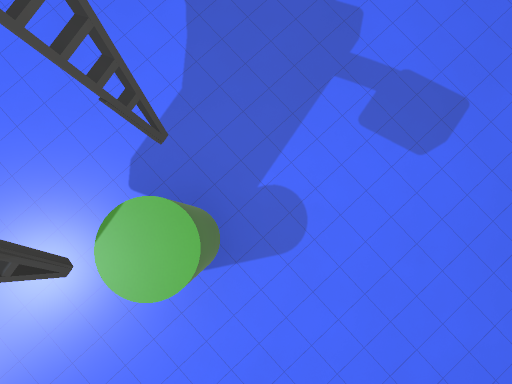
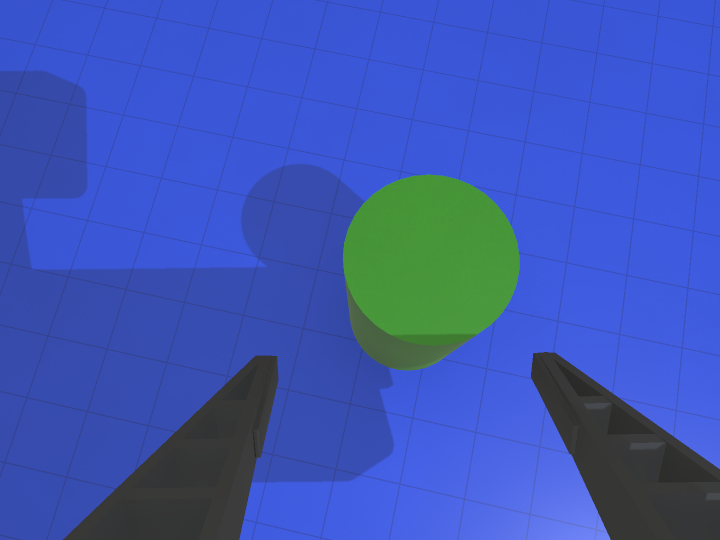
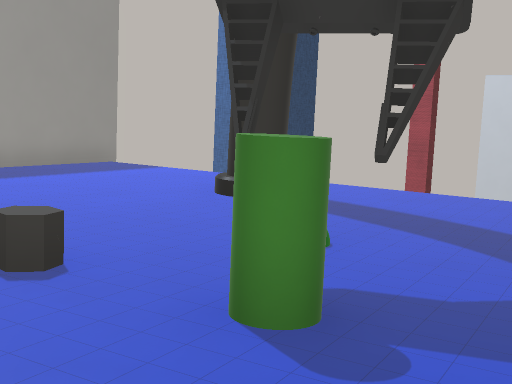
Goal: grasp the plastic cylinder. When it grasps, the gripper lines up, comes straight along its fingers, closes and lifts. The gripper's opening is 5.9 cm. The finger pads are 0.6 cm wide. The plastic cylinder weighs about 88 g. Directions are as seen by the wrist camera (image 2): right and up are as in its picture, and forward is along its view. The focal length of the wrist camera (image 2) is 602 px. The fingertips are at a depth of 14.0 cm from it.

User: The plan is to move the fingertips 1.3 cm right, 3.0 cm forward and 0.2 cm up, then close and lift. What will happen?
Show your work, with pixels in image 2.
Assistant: Open fingertips: (338, 344) and (548, 342)
Their height above the table: 4.0 cm
Way in: clear.
The fingers overlap it by 1.2 cm from their tips.
They meet a corner or a slope.
That's too steep for friction to hold.
Answer: It slips out as the fingers close.

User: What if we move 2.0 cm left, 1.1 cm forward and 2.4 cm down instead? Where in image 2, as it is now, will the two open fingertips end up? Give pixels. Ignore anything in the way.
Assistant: (206, 454) and (440, 452)

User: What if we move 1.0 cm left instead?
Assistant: (236, 367) and (490, 364)
